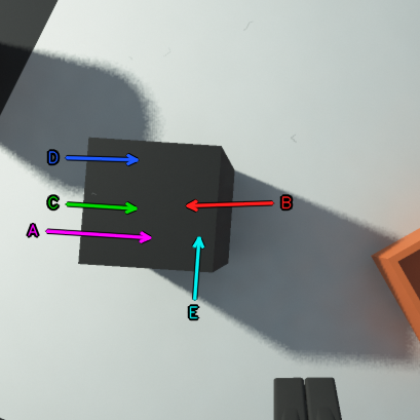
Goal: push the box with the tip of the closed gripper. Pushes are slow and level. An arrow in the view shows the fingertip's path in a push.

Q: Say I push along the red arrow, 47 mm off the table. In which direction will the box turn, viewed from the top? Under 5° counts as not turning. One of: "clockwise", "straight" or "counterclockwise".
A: straight
